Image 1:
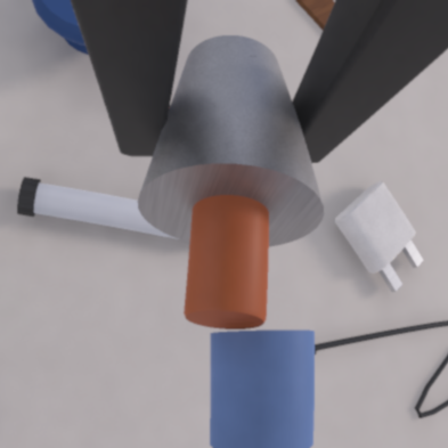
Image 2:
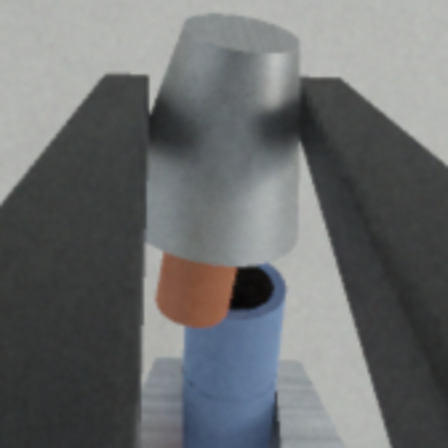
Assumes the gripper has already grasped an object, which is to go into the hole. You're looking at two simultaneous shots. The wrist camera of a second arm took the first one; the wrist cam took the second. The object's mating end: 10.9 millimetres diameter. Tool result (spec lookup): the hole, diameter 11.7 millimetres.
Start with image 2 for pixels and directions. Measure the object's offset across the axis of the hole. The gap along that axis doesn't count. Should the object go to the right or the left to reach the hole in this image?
The right
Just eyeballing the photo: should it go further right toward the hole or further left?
It should go further right.
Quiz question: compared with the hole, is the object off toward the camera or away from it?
Toward it
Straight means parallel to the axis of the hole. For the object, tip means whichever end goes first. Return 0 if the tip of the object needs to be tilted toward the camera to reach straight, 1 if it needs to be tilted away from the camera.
1
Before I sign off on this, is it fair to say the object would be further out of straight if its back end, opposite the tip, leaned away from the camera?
Yes
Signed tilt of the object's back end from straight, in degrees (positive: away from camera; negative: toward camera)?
+9°
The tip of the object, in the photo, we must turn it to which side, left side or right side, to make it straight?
right
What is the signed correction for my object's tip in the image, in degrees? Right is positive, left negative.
6°
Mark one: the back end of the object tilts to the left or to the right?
right
